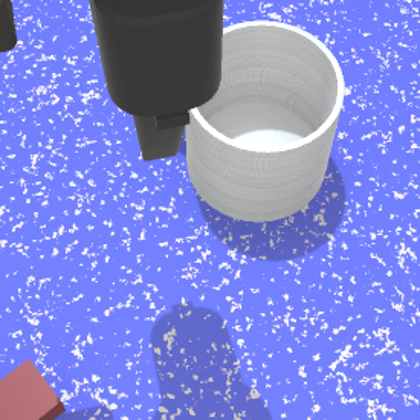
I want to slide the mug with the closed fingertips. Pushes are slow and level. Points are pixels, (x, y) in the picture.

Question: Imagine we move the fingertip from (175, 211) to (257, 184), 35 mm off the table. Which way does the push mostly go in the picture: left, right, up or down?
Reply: right

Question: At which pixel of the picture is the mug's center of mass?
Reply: (250, 126)

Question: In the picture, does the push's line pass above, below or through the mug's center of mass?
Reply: Below it

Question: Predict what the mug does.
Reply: It slides, and turns counterclockwise by about 25° (seen from above).
